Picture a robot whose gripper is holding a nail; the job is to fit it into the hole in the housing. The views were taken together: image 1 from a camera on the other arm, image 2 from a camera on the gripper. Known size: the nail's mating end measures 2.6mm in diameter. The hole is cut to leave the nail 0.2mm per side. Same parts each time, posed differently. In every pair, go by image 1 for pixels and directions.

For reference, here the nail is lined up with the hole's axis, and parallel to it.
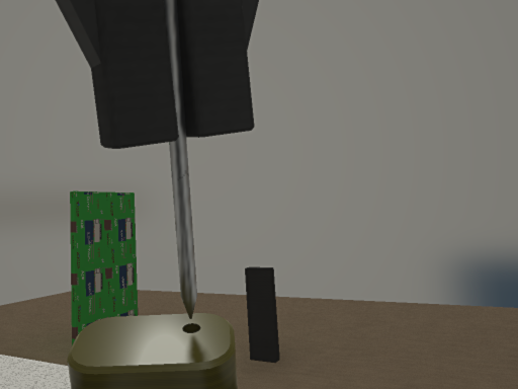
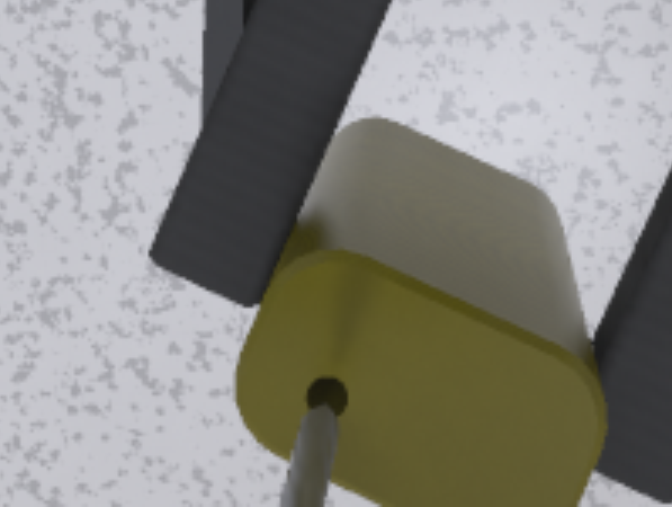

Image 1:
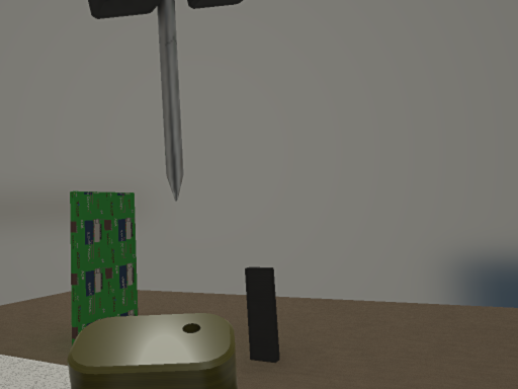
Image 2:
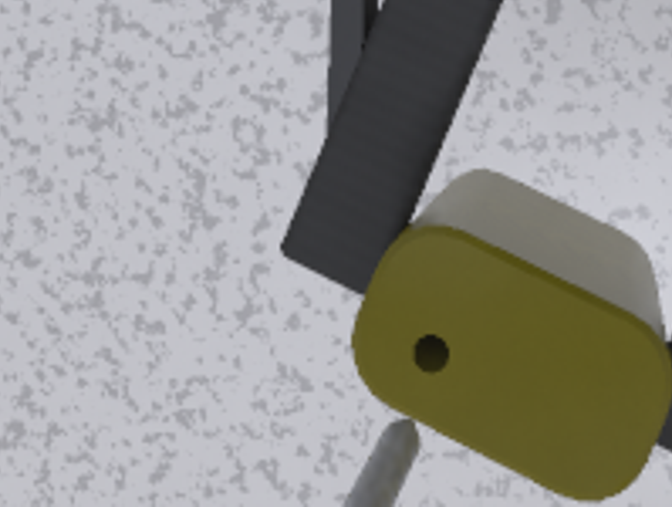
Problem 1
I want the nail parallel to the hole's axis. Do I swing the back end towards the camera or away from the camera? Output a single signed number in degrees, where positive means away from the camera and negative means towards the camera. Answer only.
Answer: -6
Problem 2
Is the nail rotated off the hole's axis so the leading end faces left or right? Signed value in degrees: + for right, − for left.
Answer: -1
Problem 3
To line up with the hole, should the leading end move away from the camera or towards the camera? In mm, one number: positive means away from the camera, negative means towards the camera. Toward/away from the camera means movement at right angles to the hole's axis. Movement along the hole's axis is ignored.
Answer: 0.1
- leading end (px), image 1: (176, 200)
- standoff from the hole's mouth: 21.3 mm
